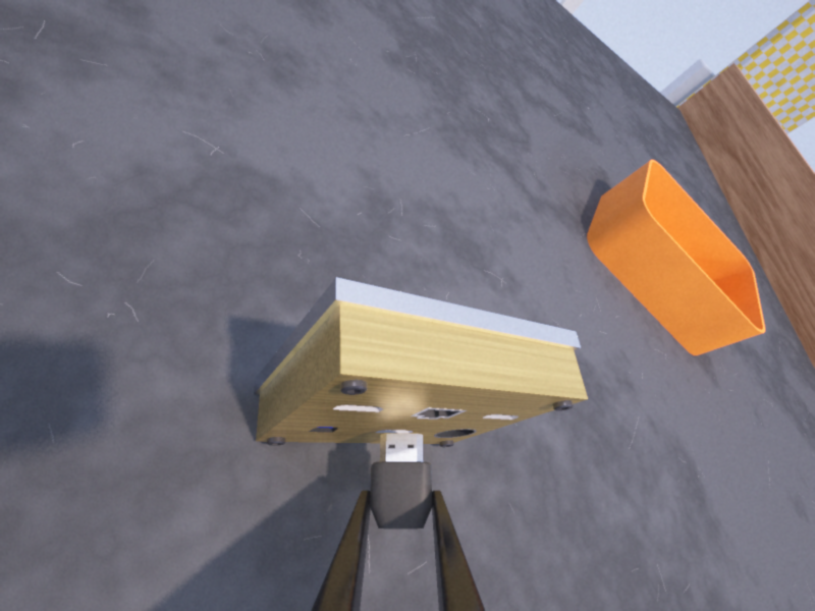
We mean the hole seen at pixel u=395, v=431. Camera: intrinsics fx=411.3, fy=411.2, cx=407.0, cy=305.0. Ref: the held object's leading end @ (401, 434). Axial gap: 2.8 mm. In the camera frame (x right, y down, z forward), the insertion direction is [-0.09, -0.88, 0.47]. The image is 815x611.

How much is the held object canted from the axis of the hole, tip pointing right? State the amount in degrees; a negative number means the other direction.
5
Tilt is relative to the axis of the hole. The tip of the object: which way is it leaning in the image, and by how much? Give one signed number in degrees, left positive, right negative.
-5°
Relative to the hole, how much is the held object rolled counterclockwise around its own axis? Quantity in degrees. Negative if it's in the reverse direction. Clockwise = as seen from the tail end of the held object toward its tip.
31
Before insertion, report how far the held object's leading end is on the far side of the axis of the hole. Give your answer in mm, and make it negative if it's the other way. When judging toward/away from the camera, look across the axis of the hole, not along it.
-9.3
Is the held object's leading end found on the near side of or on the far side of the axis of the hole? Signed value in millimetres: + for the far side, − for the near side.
-9.3
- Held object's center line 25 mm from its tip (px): (401, 518)
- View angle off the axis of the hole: 79°
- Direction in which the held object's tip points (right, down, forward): [0.00, -0.89, 0.45]
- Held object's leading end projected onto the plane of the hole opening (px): (400, 425)
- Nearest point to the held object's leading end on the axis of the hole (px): (396, 439)
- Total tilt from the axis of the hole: 5°
